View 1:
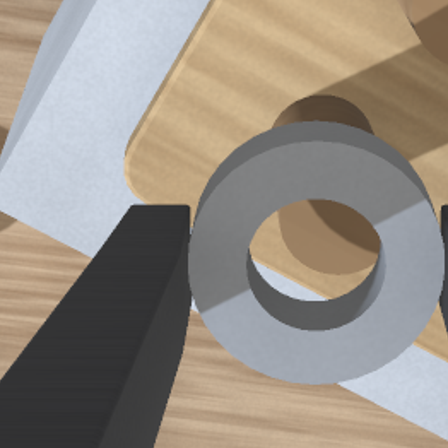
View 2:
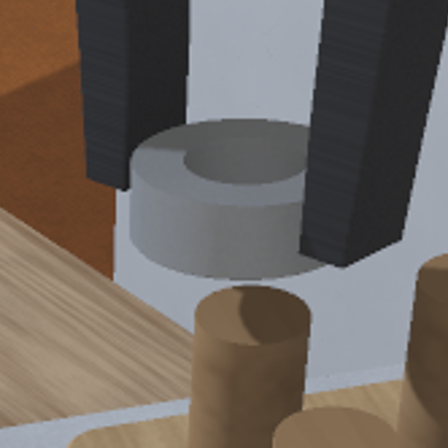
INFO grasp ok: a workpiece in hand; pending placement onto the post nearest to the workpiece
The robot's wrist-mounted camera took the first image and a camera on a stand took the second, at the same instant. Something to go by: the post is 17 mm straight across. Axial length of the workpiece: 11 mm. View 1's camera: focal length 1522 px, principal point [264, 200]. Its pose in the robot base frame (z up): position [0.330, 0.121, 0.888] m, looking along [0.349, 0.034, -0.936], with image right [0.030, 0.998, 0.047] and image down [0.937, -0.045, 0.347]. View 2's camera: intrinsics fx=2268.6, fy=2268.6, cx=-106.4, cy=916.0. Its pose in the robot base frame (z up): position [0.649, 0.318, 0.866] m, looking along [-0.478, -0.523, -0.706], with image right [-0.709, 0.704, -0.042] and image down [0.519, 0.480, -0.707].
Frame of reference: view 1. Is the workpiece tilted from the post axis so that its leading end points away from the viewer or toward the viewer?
Away

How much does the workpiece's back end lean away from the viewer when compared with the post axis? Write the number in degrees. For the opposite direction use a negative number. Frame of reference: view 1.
-4.5

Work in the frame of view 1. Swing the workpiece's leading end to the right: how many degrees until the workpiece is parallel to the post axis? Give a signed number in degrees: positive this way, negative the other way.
-2.6

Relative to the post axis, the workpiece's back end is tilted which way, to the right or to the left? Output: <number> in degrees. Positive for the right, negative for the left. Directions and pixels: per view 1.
-2.6

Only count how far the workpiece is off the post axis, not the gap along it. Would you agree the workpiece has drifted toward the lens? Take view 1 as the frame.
Yes
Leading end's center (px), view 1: [314, 239]
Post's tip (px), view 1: [340, 218]
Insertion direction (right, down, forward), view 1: [-0.05, -0.35, 0.94]
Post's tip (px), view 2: [253, 314]
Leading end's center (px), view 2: [240, 234]
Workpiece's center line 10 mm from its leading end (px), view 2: [245, 166]
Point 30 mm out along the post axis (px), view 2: [268, 119]
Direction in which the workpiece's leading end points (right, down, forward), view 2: [0.04, 0.77, 0.64]
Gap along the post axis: 10.7 mm
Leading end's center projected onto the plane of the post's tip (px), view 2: [236, 300]
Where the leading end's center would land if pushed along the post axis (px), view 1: [308, 210]

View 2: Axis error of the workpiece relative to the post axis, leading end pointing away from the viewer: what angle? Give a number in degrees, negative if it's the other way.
-5.2
